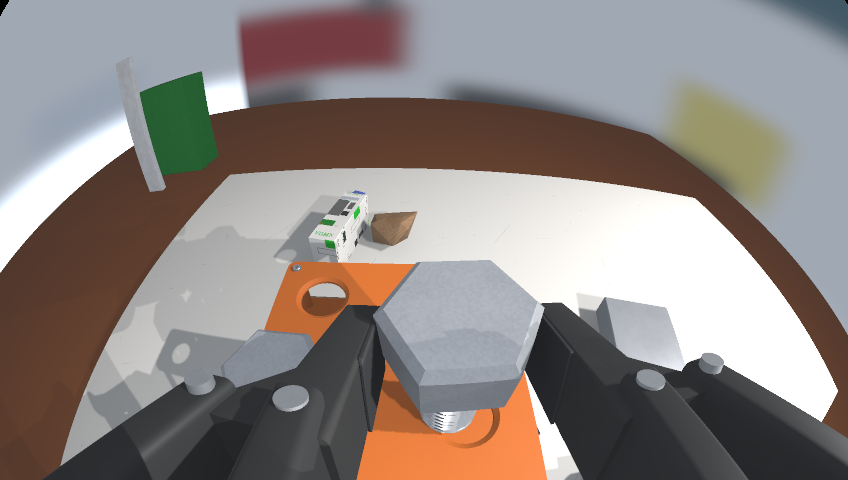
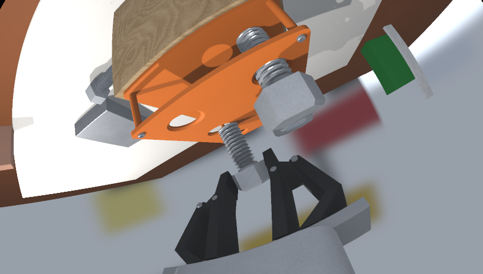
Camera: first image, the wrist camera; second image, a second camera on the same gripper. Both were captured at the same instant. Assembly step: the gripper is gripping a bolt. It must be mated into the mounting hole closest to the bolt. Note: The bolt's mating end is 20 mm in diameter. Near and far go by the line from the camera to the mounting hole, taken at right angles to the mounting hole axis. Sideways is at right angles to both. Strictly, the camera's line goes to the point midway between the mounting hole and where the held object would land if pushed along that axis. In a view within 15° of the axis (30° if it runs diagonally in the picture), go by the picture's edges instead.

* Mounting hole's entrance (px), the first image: (464, 414)
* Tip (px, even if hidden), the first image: (447, 408)
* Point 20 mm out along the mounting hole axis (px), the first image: (475, 393)
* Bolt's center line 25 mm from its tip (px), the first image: (452, 378)
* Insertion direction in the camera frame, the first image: [-0.05, 0.77, 0.64]
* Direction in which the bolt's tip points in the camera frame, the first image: [0.00, 0.77, 0.64]
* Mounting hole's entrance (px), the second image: (220, 129)
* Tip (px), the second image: (227, 127)
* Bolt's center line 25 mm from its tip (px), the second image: (240, 151)
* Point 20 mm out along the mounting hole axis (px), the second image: (229, 149)
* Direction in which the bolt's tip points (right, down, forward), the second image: [-0.46, -0.88, 0.15]
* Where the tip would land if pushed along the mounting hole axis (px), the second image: (227, 126)
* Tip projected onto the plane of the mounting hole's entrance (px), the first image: (447, 408)
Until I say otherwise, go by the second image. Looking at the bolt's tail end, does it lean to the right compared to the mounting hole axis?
Yes
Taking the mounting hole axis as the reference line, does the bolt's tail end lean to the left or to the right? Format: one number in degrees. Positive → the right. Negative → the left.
+3
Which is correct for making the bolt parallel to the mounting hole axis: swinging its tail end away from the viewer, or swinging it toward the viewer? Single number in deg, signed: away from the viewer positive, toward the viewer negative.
+1
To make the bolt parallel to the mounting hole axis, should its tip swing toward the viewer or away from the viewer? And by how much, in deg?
1 degree toward
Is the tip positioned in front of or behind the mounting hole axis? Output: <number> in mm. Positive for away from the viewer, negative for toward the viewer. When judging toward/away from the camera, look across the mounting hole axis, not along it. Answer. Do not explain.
+0.6
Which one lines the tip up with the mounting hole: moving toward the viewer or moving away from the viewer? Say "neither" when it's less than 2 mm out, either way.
neither
